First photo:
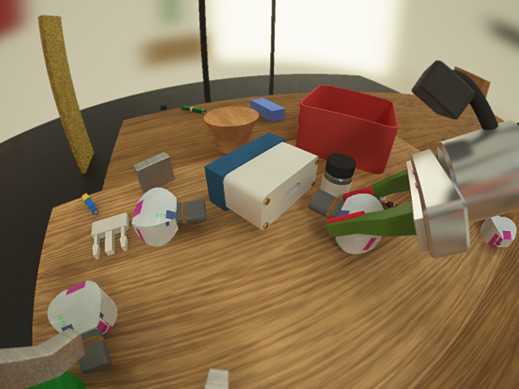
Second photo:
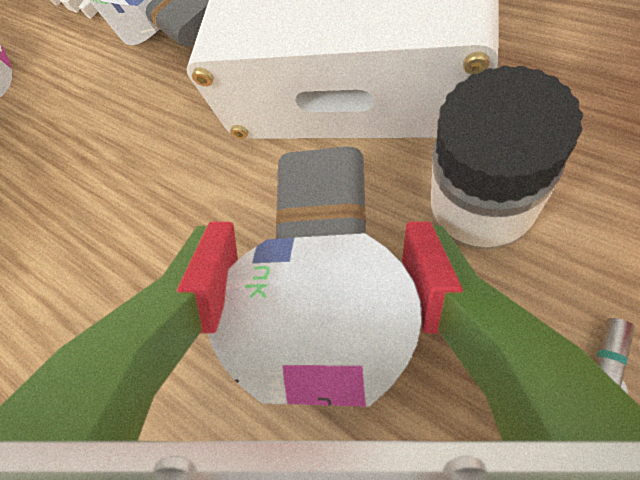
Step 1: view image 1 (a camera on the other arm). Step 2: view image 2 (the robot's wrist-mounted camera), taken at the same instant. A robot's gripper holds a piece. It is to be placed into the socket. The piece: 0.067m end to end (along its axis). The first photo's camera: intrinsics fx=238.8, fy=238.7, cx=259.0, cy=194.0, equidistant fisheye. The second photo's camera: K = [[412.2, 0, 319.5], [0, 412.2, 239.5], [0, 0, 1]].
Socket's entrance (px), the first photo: (292, 190)
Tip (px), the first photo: (314, 198)
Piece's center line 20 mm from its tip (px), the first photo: (333, 208)
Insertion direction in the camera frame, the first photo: [-0.76, -0.43, 0.49]
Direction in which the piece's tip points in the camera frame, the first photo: [-0.83, -0.45, 0.34]
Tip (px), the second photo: (320, 156)
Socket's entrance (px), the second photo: (334, 101)
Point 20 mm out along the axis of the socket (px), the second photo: (325, 154)
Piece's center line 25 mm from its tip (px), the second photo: (320, 238)
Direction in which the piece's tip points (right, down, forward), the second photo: [0.00, -0.97, 0.26]
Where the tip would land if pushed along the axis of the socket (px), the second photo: (331, 92)
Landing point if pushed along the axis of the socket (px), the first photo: (292, 187)
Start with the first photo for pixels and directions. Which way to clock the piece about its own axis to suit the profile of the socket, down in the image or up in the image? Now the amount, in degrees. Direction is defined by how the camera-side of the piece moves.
1 degree down
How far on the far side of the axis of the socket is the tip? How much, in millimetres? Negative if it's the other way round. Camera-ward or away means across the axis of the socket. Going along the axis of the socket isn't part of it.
-2.9
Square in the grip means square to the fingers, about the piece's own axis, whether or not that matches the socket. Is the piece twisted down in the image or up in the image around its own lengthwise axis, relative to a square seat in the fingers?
Down
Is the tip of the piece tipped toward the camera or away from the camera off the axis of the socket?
Toward
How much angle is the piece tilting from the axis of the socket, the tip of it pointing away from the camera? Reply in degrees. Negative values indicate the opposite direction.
-10
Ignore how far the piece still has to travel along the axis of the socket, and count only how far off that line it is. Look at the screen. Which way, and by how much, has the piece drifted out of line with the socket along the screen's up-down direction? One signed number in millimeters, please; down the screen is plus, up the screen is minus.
-3.1 mm
